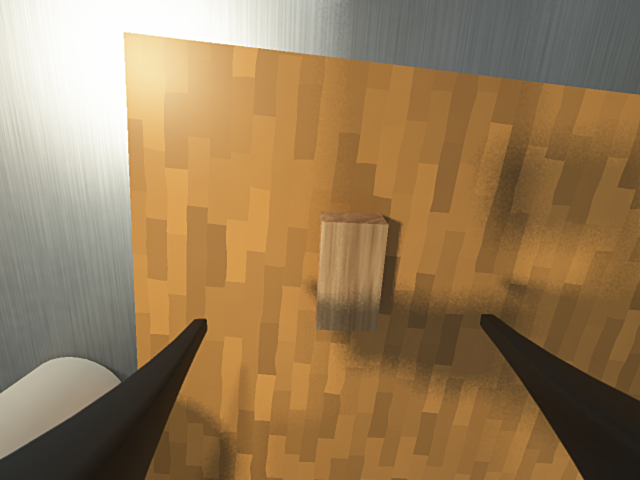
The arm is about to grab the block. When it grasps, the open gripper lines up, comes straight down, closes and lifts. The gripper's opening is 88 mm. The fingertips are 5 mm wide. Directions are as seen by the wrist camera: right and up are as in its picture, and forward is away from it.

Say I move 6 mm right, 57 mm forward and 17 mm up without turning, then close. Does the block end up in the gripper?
Yes
